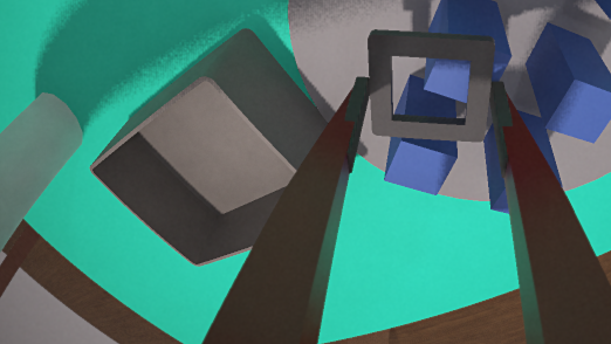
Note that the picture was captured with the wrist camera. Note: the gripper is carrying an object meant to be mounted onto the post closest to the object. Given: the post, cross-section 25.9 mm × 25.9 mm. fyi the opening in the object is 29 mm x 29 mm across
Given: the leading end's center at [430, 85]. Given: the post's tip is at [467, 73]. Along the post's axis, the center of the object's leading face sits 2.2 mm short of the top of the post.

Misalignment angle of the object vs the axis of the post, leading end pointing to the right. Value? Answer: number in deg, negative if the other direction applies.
2
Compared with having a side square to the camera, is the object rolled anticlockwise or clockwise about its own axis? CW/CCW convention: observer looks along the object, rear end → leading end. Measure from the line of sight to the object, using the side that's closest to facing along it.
Anticlockwise
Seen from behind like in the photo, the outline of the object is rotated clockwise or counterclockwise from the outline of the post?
counterclockwise
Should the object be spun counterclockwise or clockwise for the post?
Clockwise
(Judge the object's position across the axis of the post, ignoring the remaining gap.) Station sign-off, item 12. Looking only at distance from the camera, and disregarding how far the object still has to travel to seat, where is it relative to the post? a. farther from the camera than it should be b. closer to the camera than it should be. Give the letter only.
a
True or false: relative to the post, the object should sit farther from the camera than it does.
False
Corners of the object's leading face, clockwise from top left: [369, 28], [495, 35], [483, 135], [374, 128]
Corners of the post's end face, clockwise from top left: [448, 33], [512, 56], [484, 108], [423, 89]
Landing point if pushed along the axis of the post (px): [430, 82]
